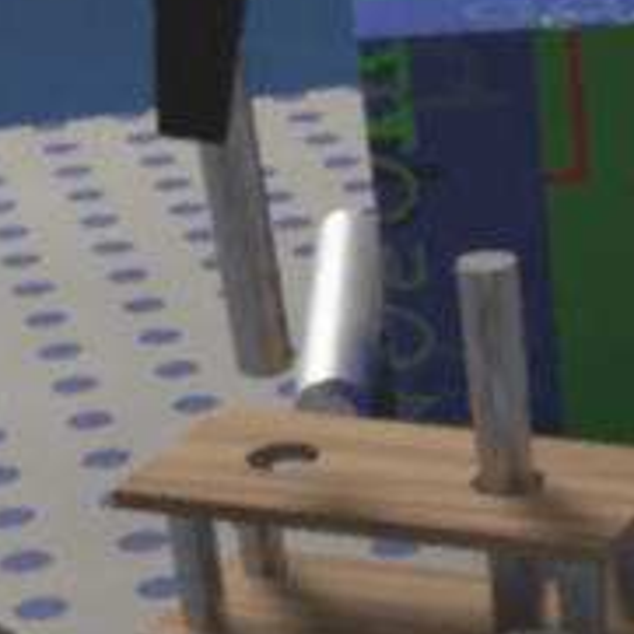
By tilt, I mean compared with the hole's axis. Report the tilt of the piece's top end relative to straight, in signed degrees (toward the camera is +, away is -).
+12.0°
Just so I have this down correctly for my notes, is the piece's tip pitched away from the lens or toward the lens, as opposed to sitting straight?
Away
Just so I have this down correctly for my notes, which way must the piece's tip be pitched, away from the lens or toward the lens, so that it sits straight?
Toward
